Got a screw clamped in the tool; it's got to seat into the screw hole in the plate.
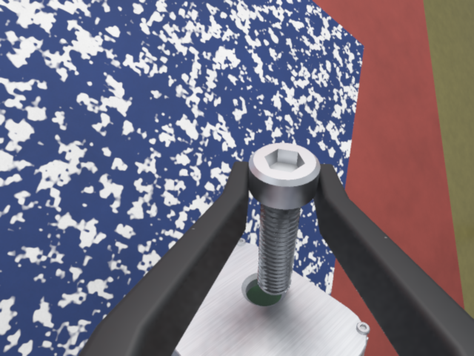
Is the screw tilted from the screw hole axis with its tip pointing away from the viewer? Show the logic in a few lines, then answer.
Tip at (274, 281)
50 mm back along its center line: (280, 202)
If it were straight, that would be at (279, 190)
The difference has a component of 10.5 px toward the viewer
At about 1.4 px/mm, that's 10.5 / 1.4 = 7.5 mm
Its rear end leans asin(7.5 / 50) = 9° that way, so its tip points away from the viewer
So: Yes
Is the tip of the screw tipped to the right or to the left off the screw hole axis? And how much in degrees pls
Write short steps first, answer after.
Tip at (274, 281)
50 mm back along its center line: (280, 202)
If it were straight, that would be at (279, 190)
The difference has a component of 1.7 px to the right
At about 2.58 px/mm, that's 1.7 / 2.58 = 0.7 mm
Its rear end leans asin(0.7 / 50) = 1° that way, so its tip points to the left
So: 1° left
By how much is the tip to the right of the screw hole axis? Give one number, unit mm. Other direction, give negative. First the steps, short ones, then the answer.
Tip at (274, 281), screw hole at (263, 288)
Gap along the axis ≈ 4.6 mm
Pushed straight in, it lands at (273, 288)
Its miss has a component of 9.7 px to the right
Scale that way ≈ 2.12 px/mm
Offset = 9.7 / 2.12 = 4.6 mm
So: 4.6
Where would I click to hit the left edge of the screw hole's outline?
(245, 287)
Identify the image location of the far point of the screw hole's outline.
(264, 275)
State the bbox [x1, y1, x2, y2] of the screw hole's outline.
[245, 275, 282, 303]
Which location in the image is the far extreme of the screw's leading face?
(274, 268)
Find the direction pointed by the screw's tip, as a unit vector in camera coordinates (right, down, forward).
[0.01, 0.78, 0.63]
